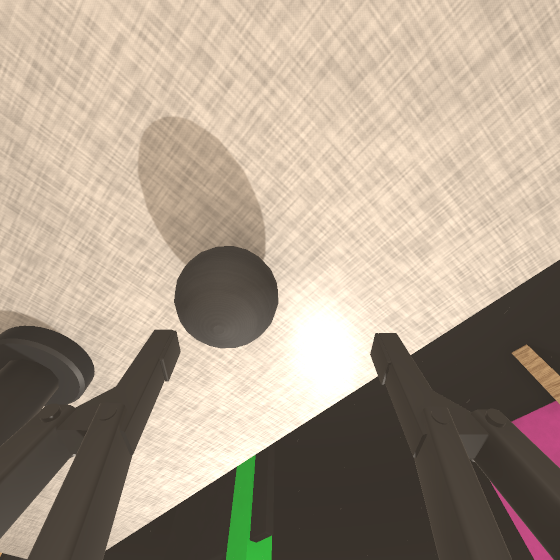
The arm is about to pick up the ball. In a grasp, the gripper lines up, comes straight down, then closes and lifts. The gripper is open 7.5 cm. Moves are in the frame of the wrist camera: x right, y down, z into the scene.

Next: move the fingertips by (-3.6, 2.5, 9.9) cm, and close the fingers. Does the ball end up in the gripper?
No

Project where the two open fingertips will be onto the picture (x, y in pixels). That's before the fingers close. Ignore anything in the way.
(177, 347) and (280, 348)

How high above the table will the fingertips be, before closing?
4.8 cm
